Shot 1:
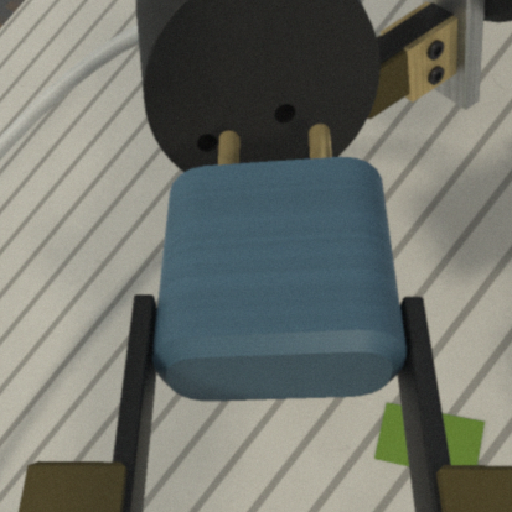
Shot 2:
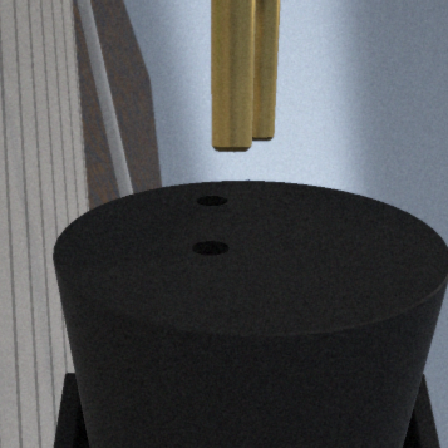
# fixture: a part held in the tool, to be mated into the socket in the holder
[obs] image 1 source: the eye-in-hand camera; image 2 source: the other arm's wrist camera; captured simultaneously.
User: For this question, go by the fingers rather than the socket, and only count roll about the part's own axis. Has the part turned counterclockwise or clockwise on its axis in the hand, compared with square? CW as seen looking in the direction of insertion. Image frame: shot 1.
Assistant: counterclockwise
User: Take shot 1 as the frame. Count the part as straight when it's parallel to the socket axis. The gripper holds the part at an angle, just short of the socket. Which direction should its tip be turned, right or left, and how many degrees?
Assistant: Left, 9 degrees
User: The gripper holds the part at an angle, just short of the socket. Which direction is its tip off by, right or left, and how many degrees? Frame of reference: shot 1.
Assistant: Right, 9 degrees
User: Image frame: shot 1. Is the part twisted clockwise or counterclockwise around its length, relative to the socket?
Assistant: clockwise
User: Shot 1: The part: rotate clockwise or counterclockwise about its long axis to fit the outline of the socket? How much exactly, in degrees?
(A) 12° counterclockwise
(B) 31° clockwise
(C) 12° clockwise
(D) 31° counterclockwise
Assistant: A
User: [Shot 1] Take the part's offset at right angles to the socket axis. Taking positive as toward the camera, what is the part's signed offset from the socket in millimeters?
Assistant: +4.9 mm
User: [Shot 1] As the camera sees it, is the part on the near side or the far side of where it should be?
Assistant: the near side
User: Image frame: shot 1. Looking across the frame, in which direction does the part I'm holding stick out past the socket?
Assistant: To the right.
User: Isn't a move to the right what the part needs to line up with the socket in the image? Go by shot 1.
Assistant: No
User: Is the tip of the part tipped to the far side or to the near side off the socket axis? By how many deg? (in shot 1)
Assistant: near side, 1°
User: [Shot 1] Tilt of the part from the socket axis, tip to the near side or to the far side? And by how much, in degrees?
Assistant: near side, 1°
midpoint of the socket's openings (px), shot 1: (245, 128)
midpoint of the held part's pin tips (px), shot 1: (274, 134)
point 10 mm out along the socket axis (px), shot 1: (252, 156)
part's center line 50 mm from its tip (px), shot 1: (277, 333)
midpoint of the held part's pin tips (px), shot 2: (246, 145)
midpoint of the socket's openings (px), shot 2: (211, 222)
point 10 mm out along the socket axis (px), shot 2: (210, 144)
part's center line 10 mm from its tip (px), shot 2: (248, 44)
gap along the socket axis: 11.3 mm
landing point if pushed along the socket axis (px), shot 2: (243, 238)
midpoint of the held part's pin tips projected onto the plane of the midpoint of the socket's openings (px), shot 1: (265, 102)
